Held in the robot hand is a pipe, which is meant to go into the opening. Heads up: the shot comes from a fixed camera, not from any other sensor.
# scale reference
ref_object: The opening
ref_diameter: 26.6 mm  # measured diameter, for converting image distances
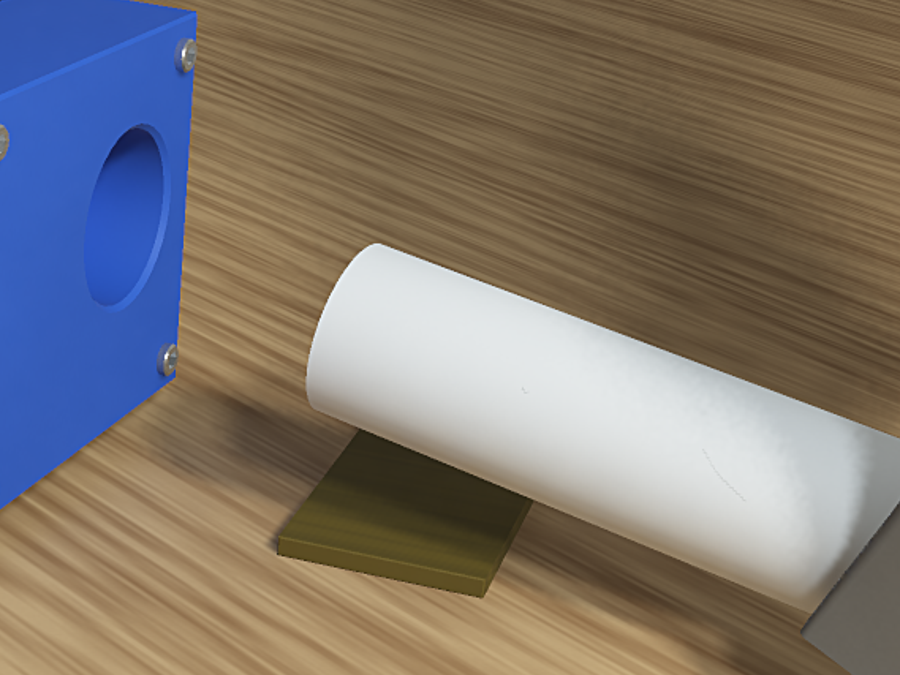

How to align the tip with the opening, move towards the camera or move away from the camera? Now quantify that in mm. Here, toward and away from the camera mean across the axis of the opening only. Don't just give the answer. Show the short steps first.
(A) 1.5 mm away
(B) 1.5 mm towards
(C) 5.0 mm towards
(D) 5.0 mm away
Tip at [349, 327], opening at [128, 218]
Gap along the axis ≈ 38.4 mm
Pushed straight in, it lands at [102, 274]
Its miss has a component of 14.3 px towards the camera
Scale that way ≈ 2.85 px/mm
Offset = 14.3 / 2.85 = 5.0 mm
=> D
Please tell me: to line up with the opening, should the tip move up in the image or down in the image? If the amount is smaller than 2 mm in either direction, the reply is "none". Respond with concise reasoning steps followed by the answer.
Tip at [349, 327], opening at [128, 218]
Gap along the axis ≈ 38.4 mm
Pushed straight in, it lands at [102, 274]
Its miss has a component of 60.0 px down in the image
Scale that way ≈ 6.87 px/mm
Offset = 60.0 / 6.87 = 8.7 mm
=> up
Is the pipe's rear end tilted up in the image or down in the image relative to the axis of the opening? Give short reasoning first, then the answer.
Tip at [349, 327]
50 mm back along its center line: [688, 460]
If it were straight, that would be at [706, 404]
The difference has a component of 58.5 px down in the image
At about 7.69 px/mm, that's 58.5 / 7.69 = 7.6 mm
Its rear end leans asin(7.6 / 50) = 9° that way, so its tip points up in the image
=> down
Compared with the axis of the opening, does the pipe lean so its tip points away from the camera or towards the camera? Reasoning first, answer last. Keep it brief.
If it were straight, the pipe would be seen about 72° from end-on
It's seen about 71° from end-on
Its rear end leans 72 - 71 = 1° towards the camera, so its tip points away from the camera
=> away
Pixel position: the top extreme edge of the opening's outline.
[147, 129]
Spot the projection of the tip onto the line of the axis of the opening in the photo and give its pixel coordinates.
[373, 268]
